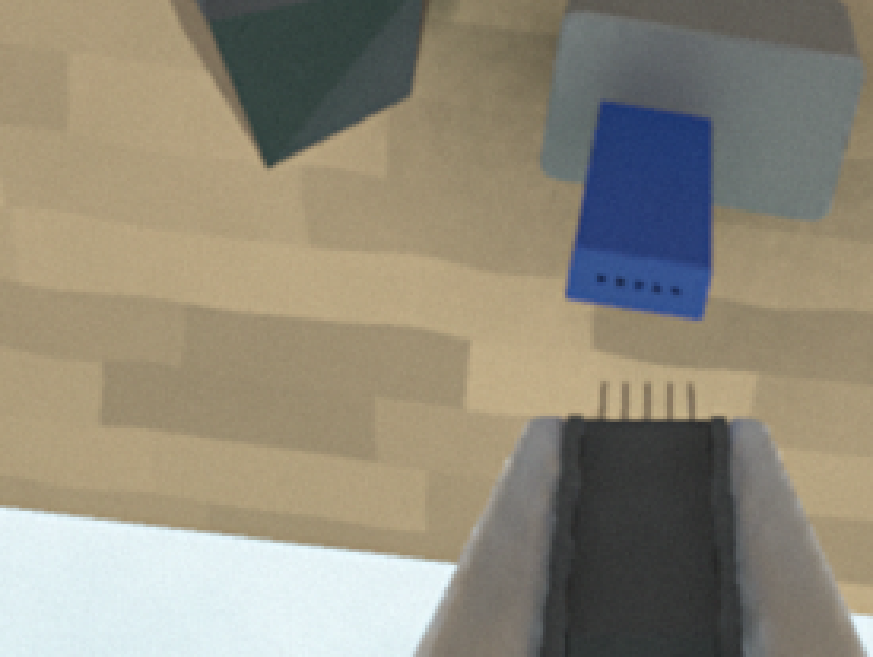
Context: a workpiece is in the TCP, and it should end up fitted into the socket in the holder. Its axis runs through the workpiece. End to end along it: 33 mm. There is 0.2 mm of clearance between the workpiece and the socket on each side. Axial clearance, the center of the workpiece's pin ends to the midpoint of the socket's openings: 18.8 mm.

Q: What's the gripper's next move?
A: Twist the workpiece 8.5° clockwise, as seen from its tail end. Shift the workpiece 2.2 mm left and 1.0 mm to the far side. Then guide it straight in.

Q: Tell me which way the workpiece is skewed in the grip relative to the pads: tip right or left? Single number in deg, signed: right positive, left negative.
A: 0.0
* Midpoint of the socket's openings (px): [638, 285]
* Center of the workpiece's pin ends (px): [647, 384]
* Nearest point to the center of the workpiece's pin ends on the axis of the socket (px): [628, 390]
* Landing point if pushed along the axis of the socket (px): [654, 280]
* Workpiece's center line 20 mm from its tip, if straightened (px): [637, 532]
